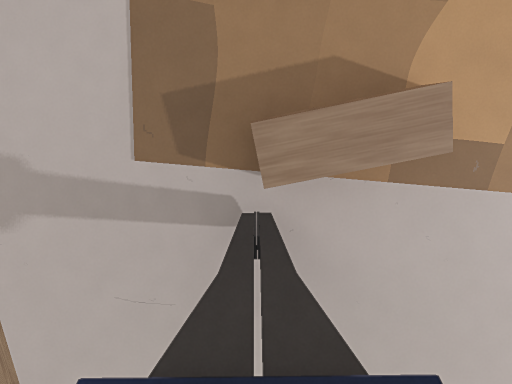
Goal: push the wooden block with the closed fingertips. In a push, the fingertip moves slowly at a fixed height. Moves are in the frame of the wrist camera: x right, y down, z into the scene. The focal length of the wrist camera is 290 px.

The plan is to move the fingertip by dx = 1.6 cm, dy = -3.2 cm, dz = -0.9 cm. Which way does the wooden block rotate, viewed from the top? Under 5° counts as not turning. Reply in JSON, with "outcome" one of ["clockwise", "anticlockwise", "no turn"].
{"outcome": "clockwise"}
